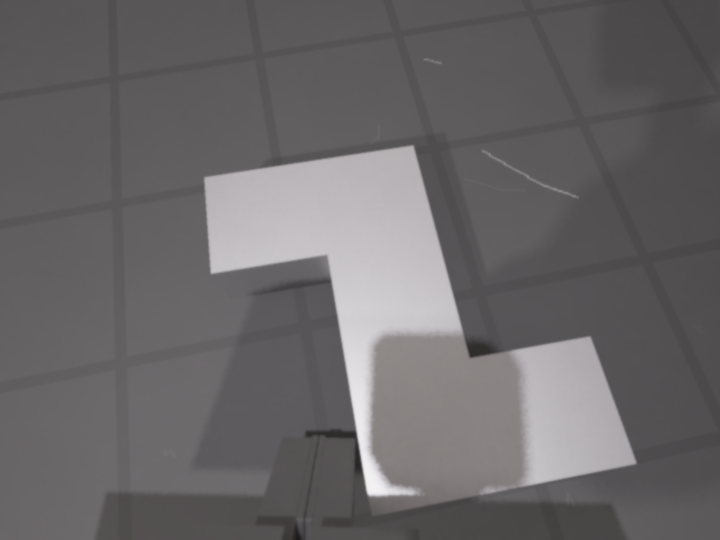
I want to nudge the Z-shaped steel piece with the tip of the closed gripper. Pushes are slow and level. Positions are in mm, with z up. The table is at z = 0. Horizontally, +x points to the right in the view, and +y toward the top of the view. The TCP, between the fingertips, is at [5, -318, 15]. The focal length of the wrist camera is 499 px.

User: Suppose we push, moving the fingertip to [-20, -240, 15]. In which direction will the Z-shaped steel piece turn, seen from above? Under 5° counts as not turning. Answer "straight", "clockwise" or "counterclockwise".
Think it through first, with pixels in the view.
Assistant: The push goes from [319, 473] to [240, 184].
In the view, it goes mostly up.
The center of mass is at [393, 316]. Projected to the push's height, it's at [394, 310].
The push's line passes left of the center of mass.
Pushing up, left of the center of mass, turns it clockwise.
Answer: clockwise
